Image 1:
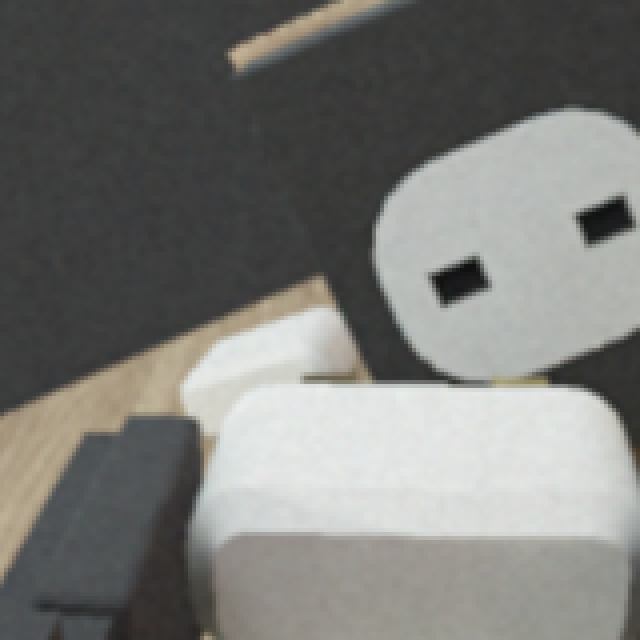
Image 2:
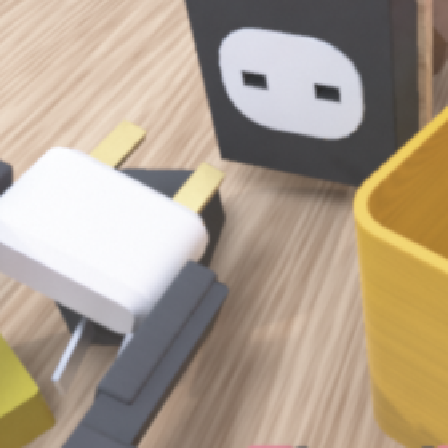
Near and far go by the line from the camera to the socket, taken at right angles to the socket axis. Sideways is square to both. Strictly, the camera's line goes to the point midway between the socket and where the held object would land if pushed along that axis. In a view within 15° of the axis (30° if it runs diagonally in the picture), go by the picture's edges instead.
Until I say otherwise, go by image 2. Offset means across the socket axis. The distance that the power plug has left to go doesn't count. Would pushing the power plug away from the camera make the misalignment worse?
Yes
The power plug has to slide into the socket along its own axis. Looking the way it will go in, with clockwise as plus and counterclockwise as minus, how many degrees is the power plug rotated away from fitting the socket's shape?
+24°
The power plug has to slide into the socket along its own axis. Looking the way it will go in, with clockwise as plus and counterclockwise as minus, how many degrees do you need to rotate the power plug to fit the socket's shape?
-24°
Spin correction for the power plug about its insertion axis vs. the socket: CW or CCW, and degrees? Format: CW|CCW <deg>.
CCW 24
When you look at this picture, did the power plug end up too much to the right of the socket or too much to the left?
left
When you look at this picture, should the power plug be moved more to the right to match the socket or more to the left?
right
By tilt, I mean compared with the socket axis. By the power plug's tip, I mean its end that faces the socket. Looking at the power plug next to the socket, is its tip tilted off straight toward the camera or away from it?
Its tip is tilted off toward the camera.
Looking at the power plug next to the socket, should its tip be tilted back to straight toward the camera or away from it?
Its tip should be tilted back away from the camera.
